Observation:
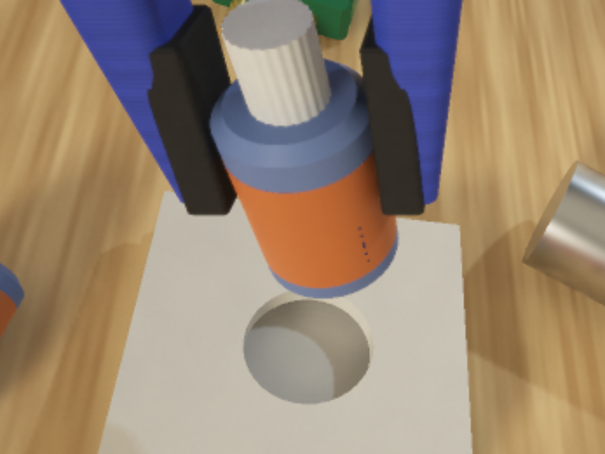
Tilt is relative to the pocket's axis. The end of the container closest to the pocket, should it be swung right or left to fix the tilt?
It should be swung left.
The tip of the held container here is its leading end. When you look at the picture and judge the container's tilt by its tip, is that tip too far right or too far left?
The tip is too far right.
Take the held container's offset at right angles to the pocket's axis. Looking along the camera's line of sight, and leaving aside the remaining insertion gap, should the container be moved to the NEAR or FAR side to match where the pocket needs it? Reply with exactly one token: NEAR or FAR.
FAR
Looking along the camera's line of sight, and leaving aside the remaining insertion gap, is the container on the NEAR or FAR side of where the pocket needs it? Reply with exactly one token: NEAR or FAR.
NEAR
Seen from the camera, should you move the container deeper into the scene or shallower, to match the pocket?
Deeper
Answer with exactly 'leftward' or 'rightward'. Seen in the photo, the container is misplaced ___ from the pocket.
rightward
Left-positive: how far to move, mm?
0.6 mm
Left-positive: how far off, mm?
-0.6 mm
